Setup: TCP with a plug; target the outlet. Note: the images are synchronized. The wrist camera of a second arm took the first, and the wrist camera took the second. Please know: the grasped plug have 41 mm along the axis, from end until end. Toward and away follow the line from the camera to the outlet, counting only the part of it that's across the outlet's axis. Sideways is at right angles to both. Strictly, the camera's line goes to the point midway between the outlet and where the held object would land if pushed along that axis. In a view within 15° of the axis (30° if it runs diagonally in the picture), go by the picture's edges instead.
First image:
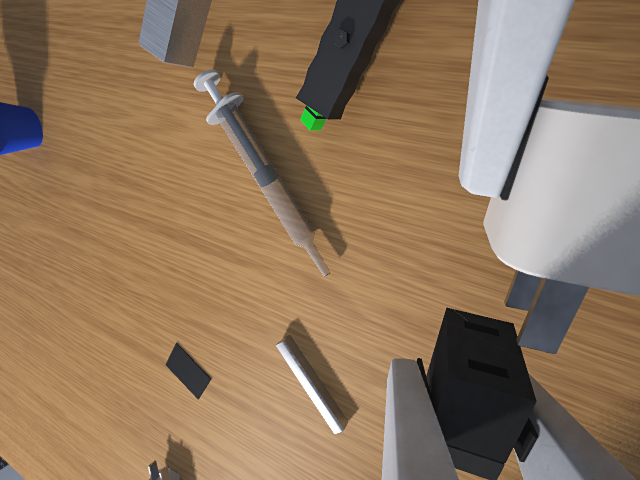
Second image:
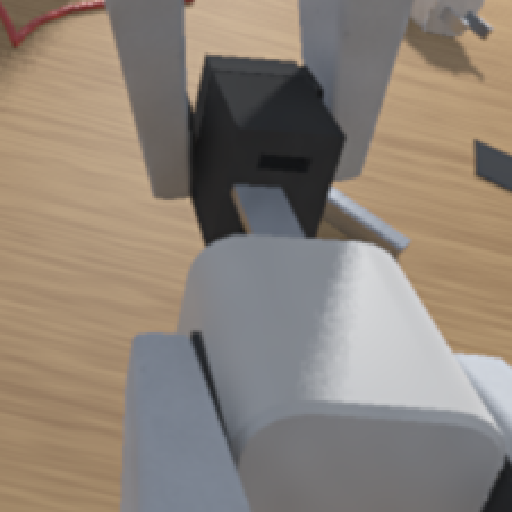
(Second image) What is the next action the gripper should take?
Shift the plug 5.0 mm right and 3.1 mm to the far side. Then slide it straight in.
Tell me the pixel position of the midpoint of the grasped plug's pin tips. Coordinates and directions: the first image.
(526, 326)
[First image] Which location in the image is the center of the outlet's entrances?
(484, 347)
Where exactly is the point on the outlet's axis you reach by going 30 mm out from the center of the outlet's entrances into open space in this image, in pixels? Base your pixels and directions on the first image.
(533, 215)
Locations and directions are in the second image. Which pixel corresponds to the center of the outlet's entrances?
(274, 199)
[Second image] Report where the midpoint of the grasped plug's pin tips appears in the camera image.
(247, 227)
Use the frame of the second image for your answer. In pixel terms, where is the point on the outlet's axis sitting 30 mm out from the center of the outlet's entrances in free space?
(346, 357)
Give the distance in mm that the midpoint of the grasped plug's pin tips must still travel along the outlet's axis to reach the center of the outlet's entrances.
7.5 mm
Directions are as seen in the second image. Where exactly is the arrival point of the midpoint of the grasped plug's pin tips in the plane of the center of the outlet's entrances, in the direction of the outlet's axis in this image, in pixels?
(234, 195)
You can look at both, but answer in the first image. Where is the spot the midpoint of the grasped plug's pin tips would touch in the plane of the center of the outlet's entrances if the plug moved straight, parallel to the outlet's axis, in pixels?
(514, 355)
